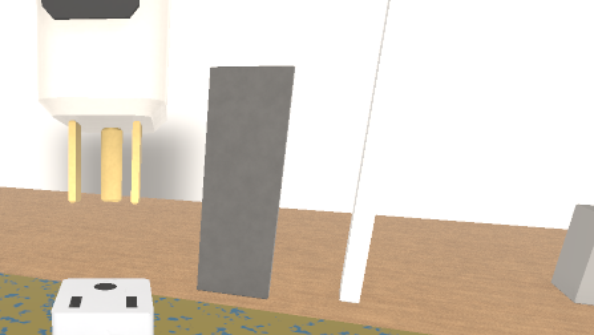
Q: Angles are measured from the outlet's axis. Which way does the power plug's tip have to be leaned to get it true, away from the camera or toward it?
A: Away
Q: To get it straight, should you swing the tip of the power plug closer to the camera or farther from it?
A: farther
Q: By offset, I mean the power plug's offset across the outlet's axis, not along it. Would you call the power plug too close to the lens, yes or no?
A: Yes
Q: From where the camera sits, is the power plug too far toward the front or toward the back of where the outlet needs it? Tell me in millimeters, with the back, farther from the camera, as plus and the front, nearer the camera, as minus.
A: -3 mm
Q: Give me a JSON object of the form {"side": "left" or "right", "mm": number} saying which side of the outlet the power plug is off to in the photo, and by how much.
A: {"side": "right", "mm": 1}
